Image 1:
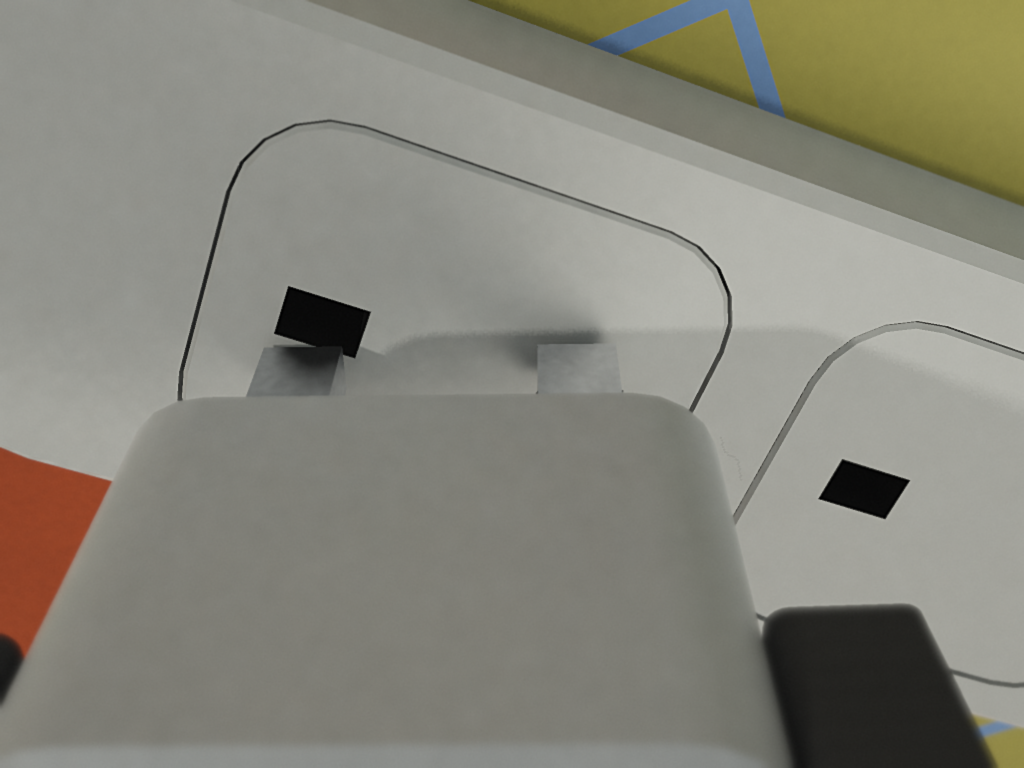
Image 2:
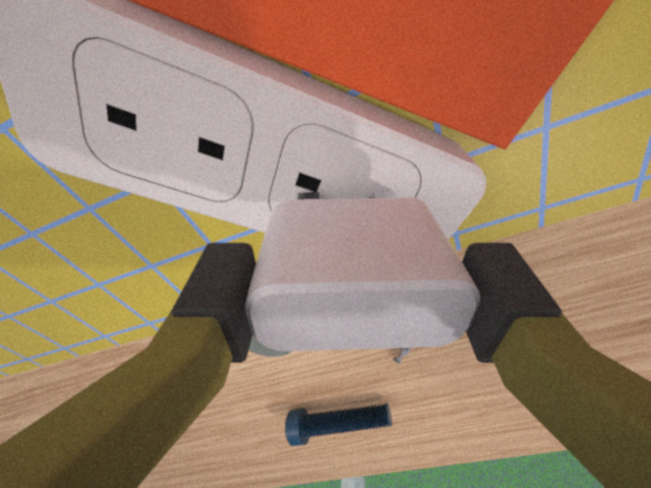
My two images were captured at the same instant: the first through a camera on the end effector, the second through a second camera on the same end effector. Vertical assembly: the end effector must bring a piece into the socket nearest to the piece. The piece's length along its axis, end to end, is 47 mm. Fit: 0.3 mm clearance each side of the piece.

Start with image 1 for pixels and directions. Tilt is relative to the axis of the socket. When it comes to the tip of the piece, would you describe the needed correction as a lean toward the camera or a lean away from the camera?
Away

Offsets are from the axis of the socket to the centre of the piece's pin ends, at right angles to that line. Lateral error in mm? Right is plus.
-0.9 mm

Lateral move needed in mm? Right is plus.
0.9 mm

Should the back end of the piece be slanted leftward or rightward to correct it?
It should be slanted rightward.

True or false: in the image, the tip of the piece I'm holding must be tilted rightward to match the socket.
False

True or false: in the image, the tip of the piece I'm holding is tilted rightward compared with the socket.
True

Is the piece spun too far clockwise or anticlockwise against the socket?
anticlockwise

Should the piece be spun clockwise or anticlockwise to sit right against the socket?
clockwise

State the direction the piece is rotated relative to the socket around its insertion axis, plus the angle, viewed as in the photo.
counterclockwise, 21°
